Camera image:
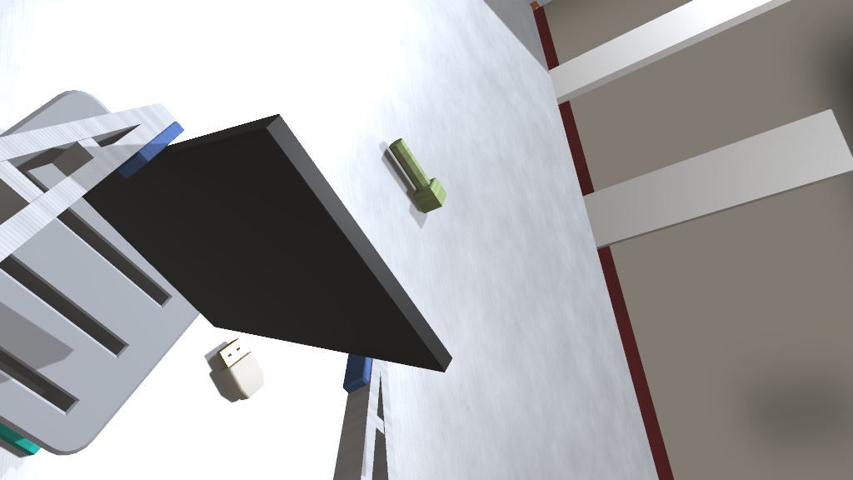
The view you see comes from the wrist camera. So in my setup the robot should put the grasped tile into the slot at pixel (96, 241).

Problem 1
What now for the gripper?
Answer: Swing the grasped tile's back end 6 deg up in the image, pivoting on its leading end. Move the grasped tile 8.3 mm up in the image and 2.2 mm closer to the camera. Then push it straight in.

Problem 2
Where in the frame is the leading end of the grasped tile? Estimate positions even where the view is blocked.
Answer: (151, 256)

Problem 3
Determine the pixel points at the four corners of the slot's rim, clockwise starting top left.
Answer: (9, 176), (21, 168), (170, 296), (161, 305)

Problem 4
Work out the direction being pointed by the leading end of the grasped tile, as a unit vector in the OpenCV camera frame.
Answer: [-0.74, 0.01, 0.67]

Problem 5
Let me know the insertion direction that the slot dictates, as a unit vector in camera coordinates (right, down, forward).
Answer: [-0.72, 0.10, 0.68]

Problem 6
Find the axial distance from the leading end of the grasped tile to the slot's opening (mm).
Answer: 32.0

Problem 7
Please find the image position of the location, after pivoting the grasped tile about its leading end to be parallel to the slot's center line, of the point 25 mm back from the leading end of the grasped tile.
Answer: (190, 247)

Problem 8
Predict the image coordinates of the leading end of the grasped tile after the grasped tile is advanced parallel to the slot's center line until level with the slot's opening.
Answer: (112, 264)
